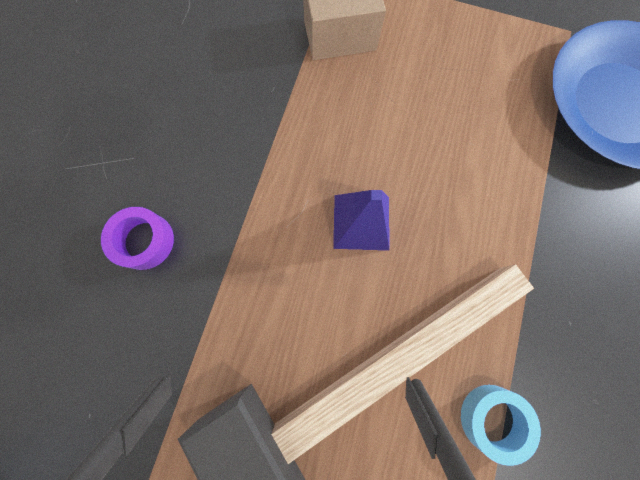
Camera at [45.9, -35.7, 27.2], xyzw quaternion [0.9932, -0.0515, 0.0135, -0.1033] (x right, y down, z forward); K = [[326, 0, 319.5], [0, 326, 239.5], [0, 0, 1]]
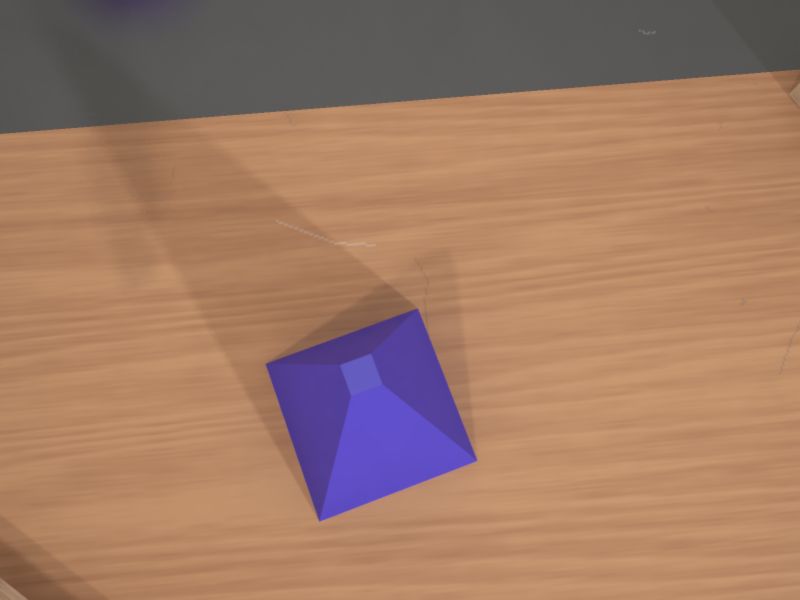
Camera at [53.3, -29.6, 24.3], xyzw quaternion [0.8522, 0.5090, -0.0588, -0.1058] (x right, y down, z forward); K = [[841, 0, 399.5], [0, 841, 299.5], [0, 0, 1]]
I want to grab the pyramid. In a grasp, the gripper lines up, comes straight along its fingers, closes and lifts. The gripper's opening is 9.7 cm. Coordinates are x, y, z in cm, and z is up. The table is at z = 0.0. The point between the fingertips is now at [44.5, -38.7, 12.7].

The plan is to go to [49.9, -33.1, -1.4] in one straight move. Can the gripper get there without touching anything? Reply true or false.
false
